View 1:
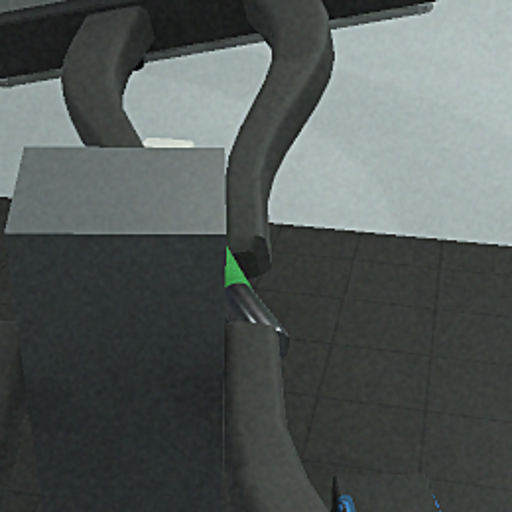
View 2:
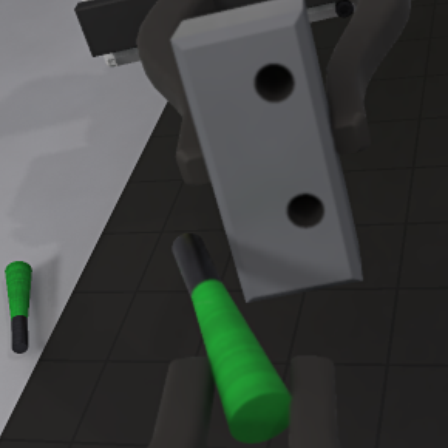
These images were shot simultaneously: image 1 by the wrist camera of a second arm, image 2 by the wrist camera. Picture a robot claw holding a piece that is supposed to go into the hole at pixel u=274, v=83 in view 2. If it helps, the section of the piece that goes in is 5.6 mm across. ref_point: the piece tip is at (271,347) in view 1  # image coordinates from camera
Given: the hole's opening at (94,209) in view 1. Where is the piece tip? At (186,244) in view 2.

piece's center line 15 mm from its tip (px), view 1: (232,296)
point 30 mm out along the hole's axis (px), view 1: (113,69)
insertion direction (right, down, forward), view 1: [-0.01, 0.59, -0.81]
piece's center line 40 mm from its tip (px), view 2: (261,414)
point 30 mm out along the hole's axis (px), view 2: (266,147)
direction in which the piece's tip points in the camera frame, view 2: [-0.34, -0.55, 0.76]
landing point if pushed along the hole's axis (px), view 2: (188,240)
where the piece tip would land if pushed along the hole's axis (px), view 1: (272,357)

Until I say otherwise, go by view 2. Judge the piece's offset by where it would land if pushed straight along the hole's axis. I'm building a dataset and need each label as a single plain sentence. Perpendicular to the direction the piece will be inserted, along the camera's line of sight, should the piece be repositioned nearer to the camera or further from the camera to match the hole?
It should be repositioned nearer to the camera.

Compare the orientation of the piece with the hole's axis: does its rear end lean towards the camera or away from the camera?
away

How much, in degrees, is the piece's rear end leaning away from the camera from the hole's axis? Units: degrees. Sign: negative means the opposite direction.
7

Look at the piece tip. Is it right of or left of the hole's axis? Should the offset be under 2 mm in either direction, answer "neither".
left

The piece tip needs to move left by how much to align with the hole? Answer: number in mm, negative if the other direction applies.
-8.2

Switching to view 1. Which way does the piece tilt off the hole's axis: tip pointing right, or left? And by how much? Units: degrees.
right, 18°
